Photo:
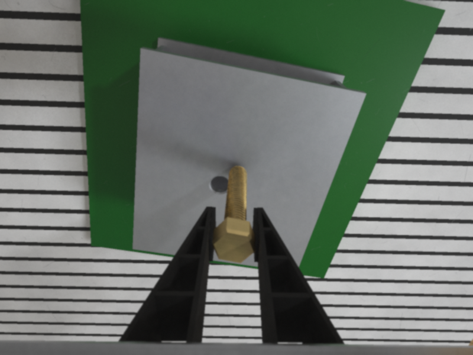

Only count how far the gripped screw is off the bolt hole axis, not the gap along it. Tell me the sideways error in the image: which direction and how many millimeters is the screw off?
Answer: Right, 10 mm
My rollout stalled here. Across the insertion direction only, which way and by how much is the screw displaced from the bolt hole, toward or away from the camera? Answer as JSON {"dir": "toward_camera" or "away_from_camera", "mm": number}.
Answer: {"dir": "toward_camera", "mm": 10}
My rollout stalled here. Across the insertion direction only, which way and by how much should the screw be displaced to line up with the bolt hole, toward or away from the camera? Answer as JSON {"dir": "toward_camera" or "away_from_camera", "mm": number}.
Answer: {"dir": "away_from_camera", "mm": 10}
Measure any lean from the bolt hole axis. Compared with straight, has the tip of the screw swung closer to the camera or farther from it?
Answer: farther
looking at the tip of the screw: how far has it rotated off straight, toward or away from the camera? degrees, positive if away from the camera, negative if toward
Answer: +2°
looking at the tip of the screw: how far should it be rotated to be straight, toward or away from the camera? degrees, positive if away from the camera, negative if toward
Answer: -2°
